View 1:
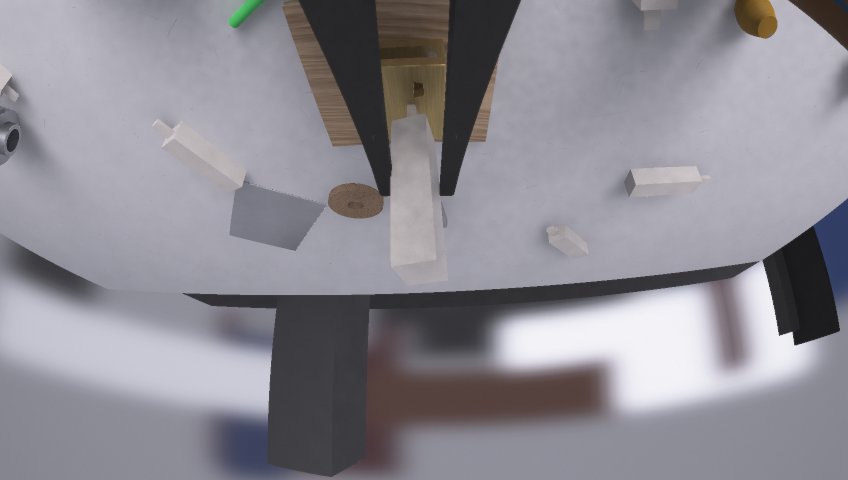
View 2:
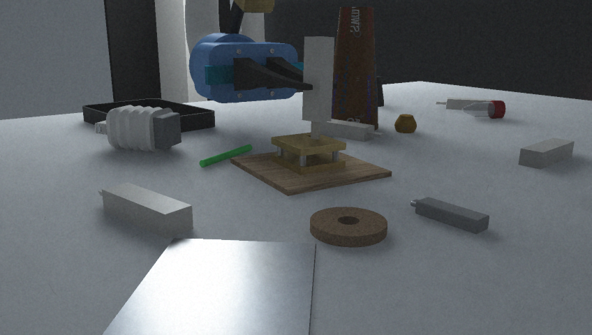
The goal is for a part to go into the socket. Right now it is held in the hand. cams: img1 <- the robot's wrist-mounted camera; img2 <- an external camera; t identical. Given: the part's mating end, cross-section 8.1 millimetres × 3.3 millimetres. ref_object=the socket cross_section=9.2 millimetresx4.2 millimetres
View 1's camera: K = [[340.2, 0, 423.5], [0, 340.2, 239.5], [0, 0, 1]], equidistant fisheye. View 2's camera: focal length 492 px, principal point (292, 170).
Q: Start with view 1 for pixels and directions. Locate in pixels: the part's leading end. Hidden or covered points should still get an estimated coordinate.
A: (413, 110)

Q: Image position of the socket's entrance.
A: (418, 90)

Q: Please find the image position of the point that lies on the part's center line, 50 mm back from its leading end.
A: (417, 203)

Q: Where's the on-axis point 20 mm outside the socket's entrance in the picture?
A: (418, 123)

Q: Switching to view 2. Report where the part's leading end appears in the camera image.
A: (315, 138)

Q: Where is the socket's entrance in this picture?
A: (311, 136)

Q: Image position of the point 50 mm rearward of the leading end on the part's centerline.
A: (318, 73)

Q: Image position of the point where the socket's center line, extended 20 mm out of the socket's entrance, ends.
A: (311, 111)

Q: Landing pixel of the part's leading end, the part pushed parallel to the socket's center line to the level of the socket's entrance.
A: (315, 139)

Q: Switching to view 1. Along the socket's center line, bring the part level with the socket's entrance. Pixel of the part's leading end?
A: (413, 109)

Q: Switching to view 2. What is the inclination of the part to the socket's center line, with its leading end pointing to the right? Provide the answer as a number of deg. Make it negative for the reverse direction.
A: -1

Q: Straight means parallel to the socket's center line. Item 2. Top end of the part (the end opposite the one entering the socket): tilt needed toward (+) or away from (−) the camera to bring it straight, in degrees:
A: 4°

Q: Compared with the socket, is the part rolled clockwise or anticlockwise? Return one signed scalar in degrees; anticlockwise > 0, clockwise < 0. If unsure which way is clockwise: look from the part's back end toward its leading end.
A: 12

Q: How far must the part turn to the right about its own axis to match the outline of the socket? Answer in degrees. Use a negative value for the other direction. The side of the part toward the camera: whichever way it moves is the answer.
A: -12

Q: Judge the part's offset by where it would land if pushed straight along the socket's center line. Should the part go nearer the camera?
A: No

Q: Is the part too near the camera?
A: Yes

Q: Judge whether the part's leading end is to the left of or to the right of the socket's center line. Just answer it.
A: right

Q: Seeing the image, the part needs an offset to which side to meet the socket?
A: The left
